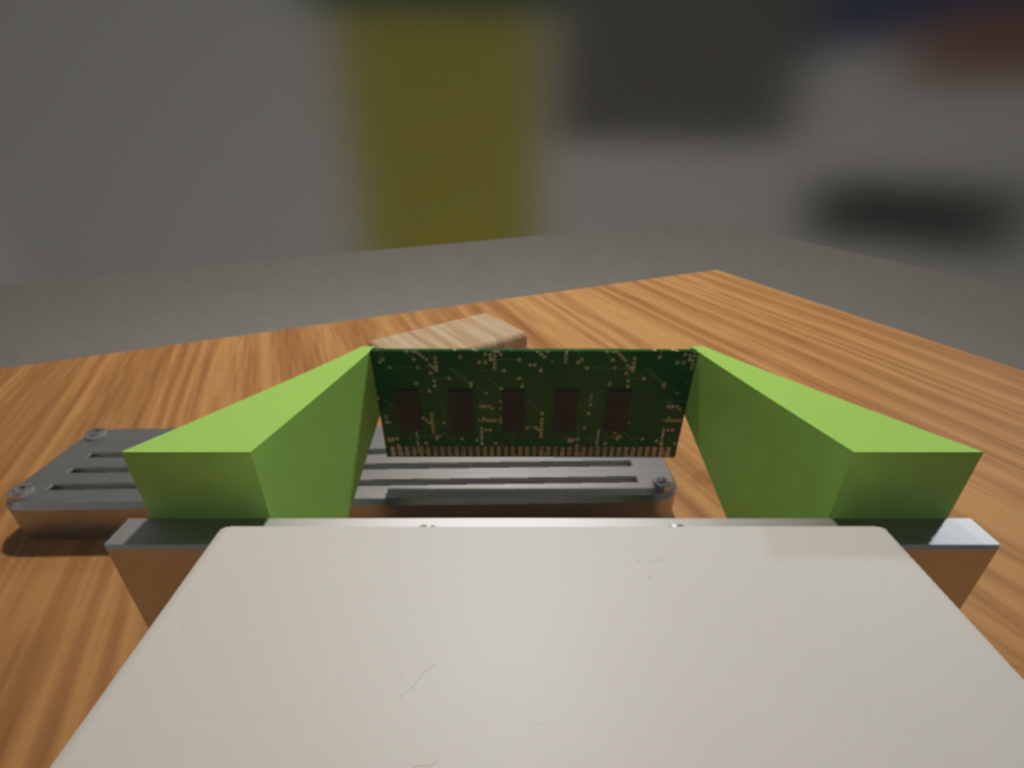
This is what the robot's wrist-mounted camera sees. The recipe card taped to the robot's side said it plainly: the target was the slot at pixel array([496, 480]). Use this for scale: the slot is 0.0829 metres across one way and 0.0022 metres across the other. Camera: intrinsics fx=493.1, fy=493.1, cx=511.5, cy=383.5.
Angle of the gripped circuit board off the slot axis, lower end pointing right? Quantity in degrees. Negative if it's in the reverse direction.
0
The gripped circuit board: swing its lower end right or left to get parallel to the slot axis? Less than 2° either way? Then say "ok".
ok
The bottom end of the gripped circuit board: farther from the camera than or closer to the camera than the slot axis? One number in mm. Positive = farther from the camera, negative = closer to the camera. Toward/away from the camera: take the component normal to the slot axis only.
0.8
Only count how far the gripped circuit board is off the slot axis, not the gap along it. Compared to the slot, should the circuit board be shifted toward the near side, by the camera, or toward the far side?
Toward the near side, 0.8 mm.
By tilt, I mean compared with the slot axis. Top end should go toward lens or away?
away
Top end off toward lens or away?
toward
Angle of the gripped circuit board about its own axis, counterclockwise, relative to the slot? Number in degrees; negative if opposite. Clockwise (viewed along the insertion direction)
-1
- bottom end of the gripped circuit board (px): [530, 455]
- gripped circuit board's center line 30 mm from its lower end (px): [533, 364]
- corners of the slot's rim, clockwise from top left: [360, 480], [631, 476], [632, 481], [358, 485]
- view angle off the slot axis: 51°
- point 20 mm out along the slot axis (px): [495, 423]
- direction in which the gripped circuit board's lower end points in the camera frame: [0.00, 0.85, 0.52]
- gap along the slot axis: 8.5 mm
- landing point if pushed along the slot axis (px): [530, 479]
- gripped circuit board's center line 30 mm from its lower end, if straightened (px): [533, 361]
